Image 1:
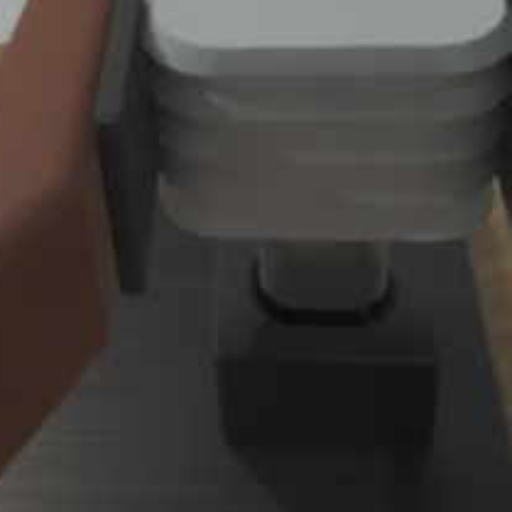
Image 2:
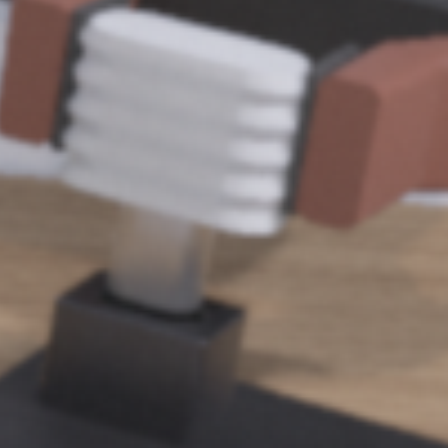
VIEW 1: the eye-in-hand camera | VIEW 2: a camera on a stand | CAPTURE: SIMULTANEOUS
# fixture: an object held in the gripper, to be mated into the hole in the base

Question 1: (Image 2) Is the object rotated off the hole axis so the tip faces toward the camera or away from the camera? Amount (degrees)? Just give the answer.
0 degrees
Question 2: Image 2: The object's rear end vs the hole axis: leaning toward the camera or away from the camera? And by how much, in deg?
0 degrees
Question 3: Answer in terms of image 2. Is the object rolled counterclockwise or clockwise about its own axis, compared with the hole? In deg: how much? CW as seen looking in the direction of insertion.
0 degrees
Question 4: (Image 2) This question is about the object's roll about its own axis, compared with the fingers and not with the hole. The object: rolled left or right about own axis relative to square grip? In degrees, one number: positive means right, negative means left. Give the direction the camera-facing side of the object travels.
0
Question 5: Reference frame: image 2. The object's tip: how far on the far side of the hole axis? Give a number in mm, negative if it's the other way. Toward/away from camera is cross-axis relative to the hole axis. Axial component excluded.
0.0
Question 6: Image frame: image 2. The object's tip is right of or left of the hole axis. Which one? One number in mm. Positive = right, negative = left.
0.0
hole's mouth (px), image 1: (322, 282)
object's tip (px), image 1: (322, 276)
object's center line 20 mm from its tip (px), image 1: (322, 148)
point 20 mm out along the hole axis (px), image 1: (322, 156)
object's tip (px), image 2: (153, 296)
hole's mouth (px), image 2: (152, 302)
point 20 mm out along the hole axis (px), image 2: (175, 176)
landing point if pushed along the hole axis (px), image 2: (152, 302)
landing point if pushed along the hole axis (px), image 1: (322, 282)
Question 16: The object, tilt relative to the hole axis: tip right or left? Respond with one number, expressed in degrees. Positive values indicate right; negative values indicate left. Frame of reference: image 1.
0
